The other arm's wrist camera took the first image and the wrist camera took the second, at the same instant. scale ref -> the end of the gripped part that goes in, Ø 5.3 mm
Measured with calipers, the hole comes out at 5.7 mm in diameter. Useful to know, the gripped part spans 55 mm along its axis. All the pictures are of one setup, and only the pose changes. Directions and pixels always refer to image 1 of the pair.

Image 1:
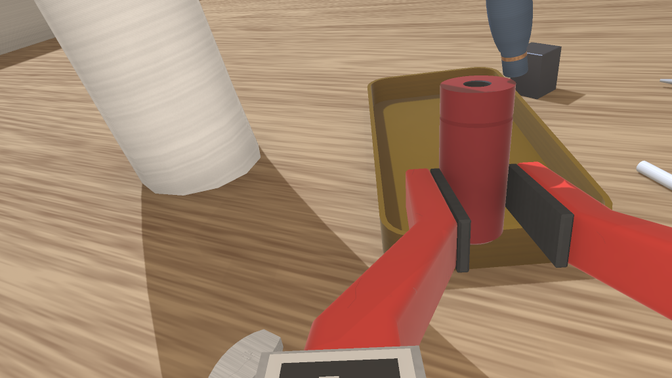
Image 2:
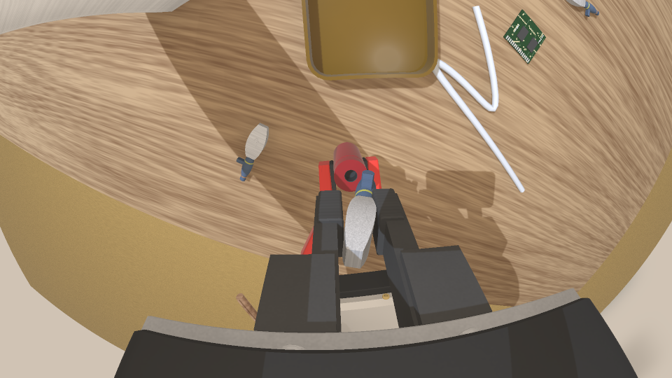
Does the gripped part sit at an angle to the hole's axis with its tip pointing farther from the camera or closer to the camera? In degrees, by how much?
Farther, 11°
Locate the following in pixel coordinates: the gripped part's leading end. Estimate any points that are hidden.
(515, 72)
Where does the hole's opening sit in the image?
(477, 83)
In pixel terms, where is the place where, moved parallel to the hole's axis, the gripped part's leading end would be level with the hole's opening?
(514, 80)
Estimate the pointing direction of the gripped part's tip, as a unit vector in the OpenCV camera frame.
[0.30, 0.80, 0.53]
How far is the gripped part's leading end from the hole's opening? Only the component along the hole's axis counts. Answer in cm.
0.2 cm

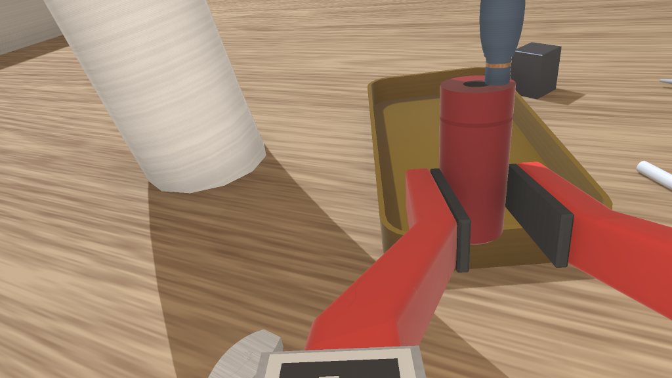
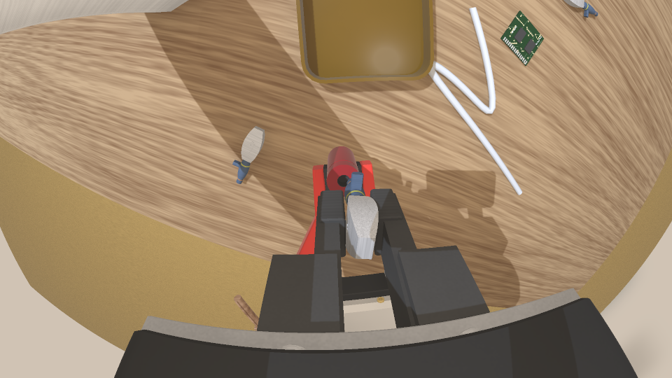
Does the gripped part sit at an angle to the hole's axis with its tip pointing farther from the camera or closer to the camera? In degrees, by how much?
0°
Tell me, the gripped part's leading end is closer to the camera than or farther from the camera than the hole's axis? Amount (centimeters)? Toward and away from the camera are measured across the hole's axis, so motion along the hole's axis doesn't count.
0.0 cm
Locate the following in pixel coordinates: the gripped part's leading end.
(496, 82)
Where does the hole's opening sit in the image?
(477, 83)
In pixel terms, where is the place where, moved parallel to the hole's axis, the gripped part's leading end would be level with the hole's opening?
(496, 83)
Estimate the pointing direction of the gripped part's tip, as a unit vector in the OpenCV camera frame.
[0.09, 0.90, 0.43]
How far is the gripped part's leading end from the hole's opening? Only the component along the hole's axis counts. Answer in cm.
0.0 cm
